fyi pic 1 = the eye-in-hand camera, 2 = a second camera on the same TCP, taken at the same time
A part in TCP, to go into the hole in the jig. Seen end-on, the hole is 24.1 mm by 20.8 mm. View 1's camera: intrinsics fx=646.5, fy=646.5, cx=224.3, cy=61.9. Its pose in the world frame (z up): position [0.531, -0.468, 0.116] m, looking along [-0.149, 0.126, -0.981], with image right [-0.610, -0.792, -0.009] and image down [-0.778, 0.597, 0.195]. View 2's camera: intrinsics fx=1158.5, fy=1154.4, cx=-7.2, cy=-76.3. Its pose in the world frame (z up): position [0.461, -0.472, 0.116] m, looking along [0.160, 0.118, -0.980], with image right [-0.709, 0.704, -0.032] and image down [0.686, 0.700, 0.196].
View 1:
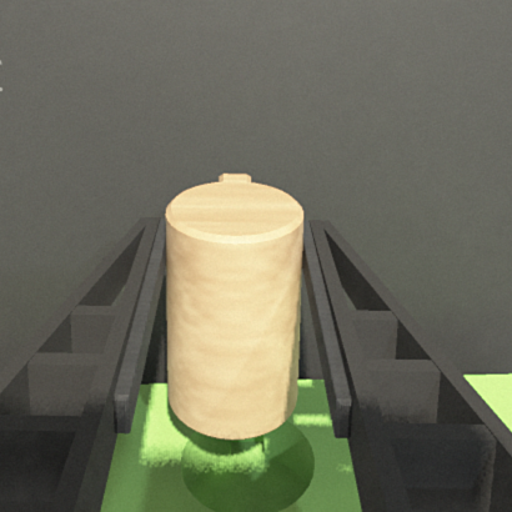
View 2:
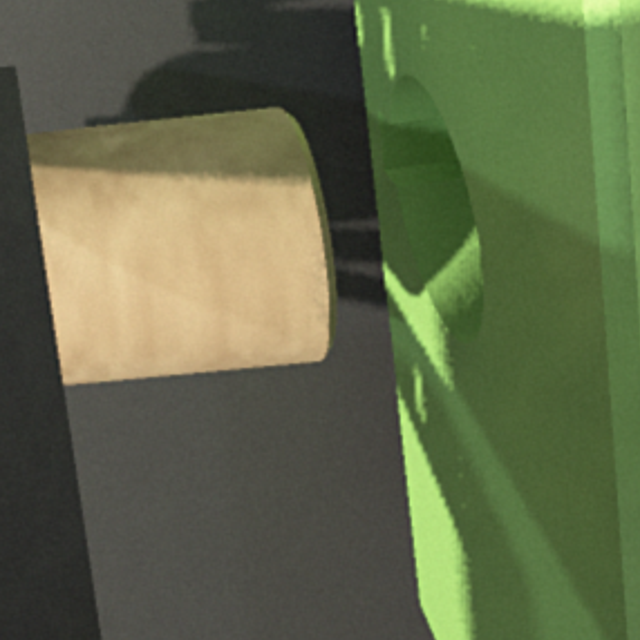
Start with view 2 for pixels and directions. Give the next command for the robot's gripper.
Swing the part's tail end 2 degrees toward the bottom of the picture, pivoting on its leading end. Shift the part 1 mm toward the top of the picture and 3 mm nearer to the camera. Then guide it straight in.
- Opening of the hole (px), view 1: (247, 458)
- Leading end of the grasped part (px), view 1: (232, 393)
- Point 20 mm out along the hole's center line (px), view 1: (243, 343)
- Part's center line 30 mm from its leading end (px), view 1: (234, 215)
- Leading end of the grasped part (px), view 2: (305, 229)
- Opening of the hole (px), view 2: (432, 205)
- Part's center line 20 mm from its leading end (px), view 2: (63, 254)
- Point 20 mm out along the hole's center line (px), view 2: (180, 239)
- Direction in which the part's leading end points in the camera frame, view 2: [0.99, -0.11, -0.04]
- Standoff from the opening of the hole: 10 mm
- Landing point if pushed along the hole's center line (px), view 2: (423, 213)
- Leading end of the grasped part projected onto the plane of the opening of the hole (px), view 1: (234, 446)
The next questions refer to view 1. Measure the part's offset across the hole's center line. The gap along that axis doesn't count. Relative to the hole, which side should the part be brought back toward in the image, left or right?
Right
